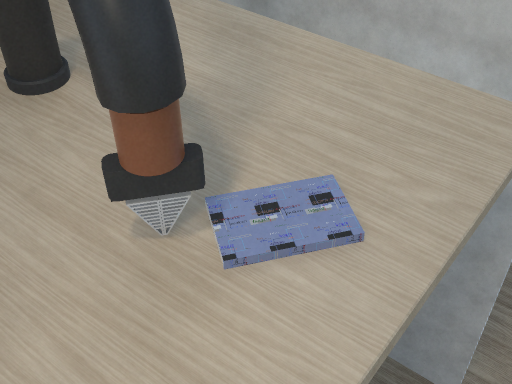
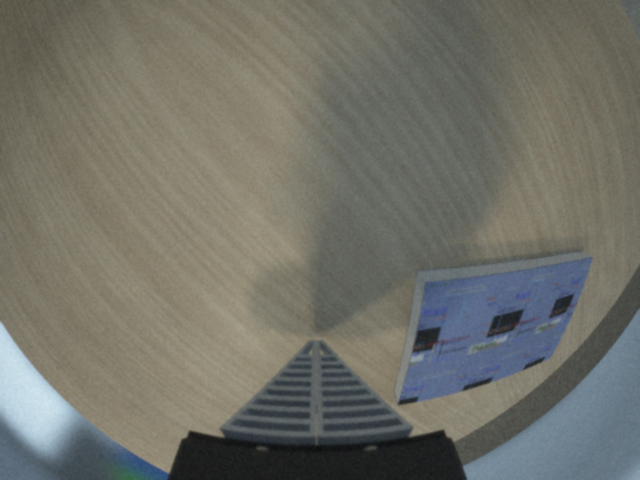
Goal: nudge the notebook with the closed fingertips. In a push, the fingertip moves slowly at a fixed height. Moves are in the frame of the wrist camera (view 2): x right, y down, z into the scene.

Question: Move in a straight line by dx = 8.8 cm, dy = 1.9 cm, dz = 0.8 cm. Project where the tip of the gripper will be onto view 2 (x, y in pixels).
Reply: [455, 354]

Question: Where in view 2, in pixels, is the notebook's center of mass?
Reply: [508, 329]

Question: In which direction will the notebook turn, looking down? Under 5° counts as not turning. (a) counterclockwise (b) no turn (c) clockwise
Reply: a

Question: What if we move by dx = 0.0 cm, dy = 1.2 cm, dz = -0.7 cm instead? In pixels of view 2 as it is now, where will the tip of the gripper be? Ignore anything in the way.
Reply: [316, 370]

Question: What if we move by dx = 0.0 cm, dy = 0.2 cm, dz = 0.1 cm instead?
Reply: [316, 345]

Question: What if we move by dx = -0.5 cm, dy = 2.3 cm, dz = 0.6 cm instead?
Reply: [307, 373]

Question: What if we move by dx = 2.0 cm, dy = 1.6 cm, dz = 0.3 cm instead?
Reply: [351, 366]
